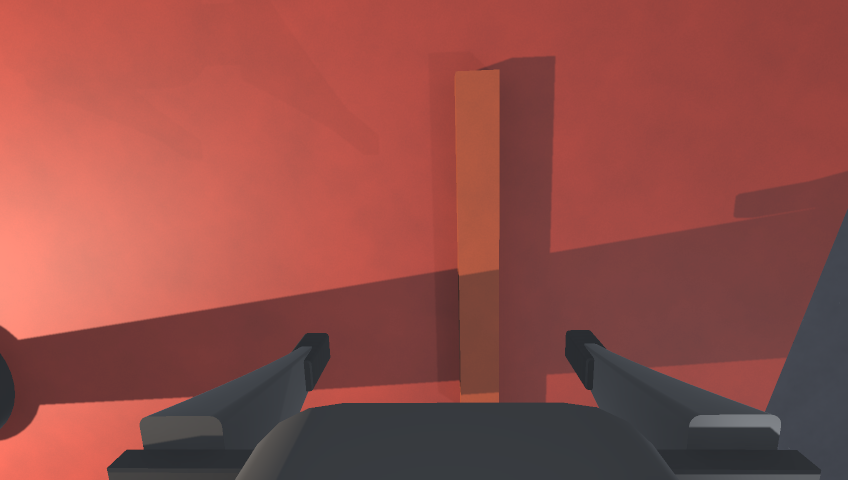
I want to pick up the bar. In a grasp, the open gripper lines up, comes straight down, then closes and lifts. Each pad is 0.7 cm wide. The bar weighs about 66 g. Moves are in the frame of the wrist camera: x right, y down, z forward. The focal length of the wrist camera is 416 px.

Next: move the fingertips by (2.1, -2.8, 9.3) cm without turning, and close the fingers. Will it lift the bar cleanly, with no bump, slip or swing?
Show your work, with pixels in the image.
Open fingertips: (402, 257) and (546, 254)
Their height above the table: 0.4 cm
Way in: clear.
The fingers overlap it by 1.3 cm from their tips.
Width at the pads: 2.1 cm
Once gripped, the pads press on it head-on.
Weight: about 66 g
Center of mass: (477, 257), 0.1 cm horizontally from the middle of where it's gripped
The pads can hold that.
Answer: Yes.

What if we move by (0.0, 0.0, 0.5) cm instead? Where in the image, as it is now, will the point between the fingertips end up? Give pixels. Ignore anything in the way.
(445, 341)

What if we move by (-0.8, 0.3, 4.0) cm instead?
(423, 329)

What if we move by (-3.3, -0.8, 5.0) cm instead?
(370, 301)

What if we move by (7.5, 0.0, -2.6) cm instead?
(707, 367)

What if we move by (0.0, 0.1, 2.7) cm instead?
(442, 332)

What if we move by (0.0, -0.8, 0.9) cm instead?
(444, 318)

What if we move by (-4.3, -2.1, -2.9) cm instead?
(299, 296)
